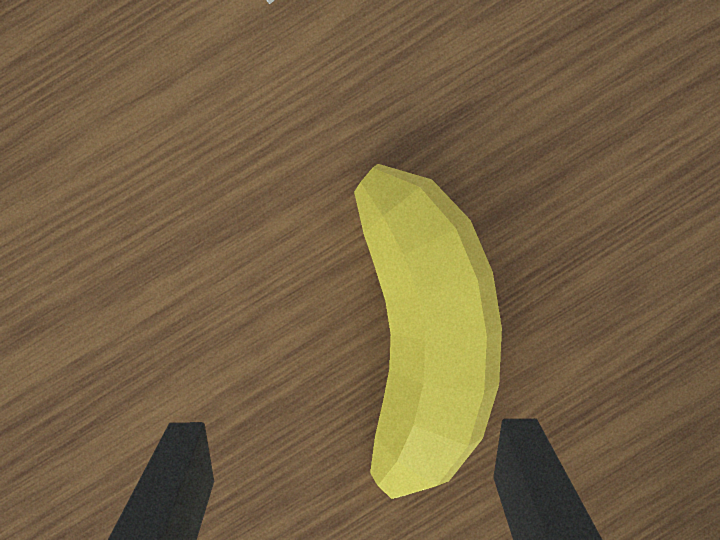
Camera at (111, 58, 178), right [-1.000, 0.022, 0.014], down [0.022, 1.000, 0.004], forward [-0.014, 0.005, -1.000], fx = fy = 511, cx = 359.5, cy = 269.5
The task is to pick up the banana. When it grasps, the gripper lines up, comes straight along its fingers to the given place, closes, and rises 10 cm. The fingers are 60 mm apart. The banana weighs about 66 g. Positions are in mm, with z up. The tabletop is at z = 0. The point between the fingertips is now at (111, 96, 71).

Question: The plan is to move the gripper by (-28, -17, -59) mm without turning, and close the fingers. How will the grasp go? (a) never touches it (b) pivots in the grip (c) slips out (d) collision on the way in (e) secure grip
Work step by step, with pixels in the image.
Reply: Open fingertips: (346, 333) and (530, 331)
Their height above the table: 12 mm
Way in: clear.
The fingers overlap it by 24 mm from their tips.
Width at the pads: 36 mm
Once gripped, the pads press on it about 10° from head-on.
Weight: about 66 g
Center of mass: (430, 331)
The pads can hold that.
Answer: e

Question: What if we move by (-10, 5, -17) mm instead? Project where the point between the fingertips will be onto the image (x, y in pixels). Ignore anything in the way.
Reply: (396, 447)

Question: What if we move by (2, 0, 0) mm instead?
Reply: (345, 451)

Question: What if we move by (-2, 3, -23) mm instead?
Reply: (363, 432)

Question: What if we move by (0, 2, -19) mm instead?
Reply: (354, 433)

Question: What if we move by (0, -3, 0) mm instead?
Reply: (353, 435)

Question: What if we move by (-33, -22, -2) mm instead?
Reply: (504, 343)

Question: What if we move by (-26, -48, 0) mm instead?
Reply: (475, 219)
